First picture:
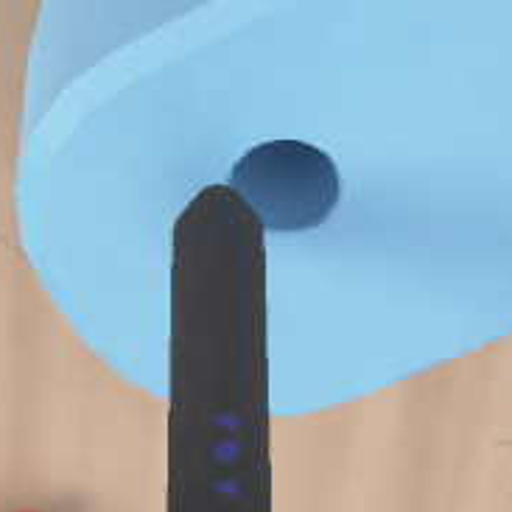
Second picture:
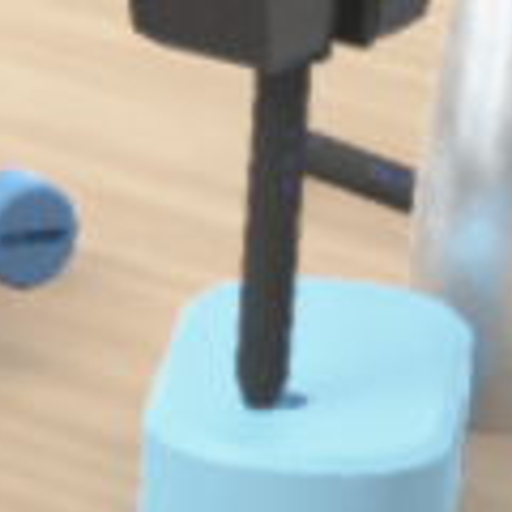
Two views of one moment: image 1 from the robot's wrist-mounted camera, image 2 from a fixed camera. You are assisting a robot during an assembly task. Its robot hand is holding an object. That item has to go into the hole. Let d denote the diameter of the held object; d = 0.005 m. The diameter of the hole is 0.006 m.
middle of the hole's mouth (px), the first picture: [284, 188]
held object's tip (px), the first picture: [218, 203]
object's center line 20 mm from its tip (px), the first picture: [219, 444]
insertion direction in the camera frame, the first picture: [0.02, -0.72, 0.70]
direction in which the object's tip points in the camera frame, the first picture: [0.02, -0.72, 0.70]
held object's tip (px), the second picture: [259, 408]
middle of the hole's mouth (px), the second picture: [274, 398]
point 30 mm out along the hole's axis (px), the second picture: [298, 73]
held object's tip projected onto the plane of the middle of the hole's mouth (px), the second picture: [259, 409]
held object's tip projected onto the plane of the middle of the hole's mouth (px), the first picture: [218, 201]

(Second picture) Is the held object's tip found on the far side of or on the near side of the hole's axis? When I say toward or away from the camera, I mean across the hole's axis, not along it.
near side
